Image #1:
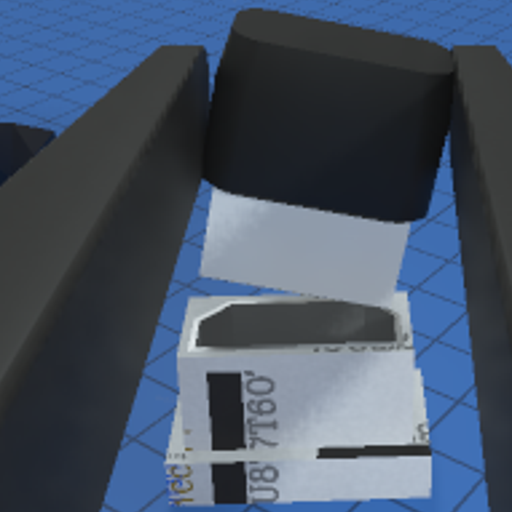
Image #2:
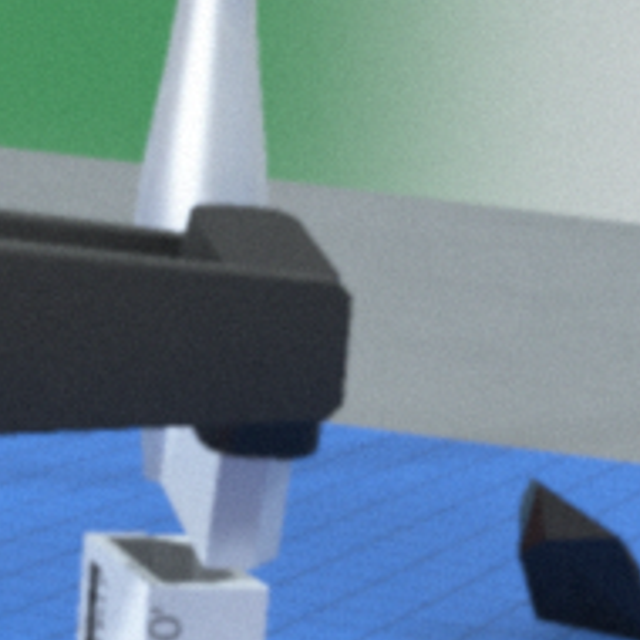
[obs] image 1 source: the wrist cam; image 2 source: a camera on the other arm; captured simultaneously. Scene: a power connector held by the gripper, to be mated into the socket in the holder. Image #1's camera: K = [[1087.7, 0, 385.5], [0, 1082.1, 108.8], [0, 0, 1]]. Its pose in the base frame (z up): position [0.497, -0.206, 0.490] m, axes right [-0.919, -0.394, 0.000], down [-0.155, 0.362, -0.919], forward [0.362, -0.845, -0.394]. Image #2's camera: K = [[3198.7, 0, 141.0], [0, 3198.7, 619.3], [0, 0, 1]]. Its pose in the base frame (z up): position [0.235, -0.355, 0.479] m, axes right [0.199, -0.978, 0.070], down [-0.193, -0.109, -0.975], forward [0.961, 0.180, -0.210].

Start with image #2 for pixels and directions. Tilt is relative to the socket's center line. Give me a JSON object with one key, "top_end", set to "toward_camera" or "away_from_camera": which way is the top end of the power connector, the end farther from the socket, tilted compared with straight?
{"top_end": "toward_camera"}
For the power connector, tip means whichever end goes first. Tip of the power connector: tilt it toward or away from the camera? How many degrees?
Toward, 11.0°
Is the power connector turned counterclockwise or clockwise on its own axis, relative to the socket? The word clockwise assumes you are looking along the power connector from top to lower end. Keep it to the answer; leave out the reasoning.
clockwise
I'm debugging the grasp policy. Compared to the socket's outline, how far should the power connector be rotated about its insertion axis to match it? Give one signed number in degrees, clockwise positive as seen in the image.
-2.7°
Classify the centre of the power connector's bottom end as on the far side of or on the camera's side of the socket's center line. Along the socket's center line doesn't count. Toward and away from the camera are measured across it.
far side
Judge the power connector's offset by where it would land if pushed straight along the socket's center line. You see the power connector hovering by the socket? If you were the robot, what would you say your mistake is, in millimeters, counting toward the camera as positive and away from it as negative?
-1 mm
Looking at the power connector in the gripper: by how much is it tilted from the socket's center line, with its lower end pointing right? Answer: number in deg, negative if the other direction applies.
-3.7
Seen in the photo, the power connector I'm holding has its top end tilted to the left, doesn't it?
No
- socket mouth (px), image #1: (297, 323)
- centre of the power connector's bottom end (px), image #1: (297, 275)
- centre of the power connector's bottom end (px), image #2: (220, 526)
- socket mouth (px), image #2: (173, 560)
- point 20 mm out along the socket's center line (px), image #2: (188, 363)
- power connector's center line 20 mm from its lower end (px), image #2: (248, 340)
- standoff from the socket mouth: 4 mm
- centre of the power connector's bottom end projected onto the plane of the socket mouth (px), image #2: (217, 561)
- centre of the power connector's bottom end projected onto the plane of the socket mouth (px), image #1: (298, 300)
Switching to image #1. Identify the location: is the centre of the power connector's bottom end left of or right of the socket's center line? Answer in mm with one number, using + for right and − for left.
0
